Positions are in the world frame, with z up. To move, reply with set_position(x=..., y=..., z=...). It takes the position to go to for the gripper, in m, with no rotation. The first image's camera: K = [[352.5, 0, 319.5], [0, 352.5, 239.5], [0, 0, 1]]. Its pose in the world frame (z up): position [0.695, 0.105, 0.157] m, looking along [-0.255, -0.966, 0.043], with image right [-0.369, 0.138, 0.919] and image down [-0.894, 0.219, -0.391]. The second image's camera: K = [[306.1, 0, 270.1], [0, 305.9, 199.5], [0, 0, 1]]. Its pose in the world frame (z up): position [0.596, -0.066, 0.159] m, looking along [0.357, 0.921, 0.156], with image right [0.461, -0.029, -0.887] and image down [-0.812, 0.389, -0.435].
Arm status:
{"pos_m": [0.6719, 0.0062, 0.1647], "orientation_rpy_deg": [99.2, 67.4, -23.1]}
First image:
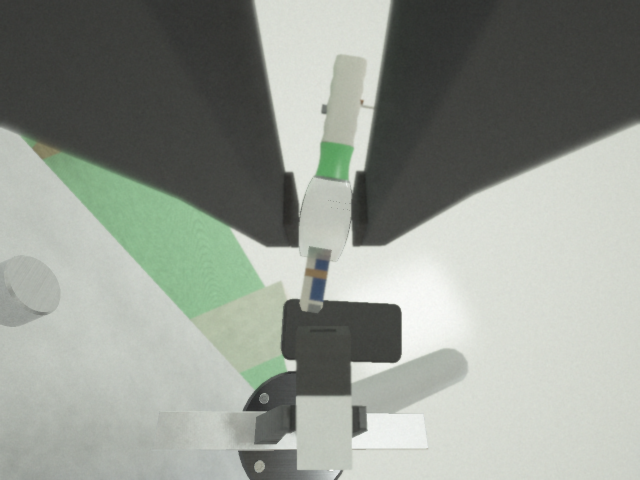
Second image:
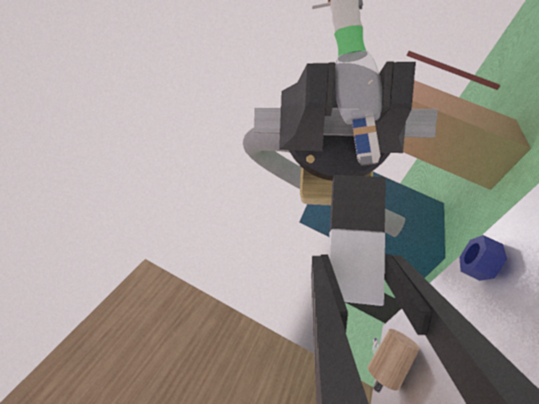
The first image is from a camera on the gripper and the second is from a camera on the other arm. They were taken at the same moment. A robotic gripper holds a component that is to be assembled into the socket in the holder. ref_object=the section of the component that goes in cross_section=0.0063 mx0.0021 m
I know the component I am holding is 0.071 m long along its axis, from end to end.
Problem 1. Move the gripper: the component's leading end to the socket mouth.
set_position(x=0.6658, y=0.0079, z=0.1660)
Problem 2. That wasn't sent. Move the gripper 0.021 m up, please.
set_position(x=0.6719, y=0.0062, z=0.1857)
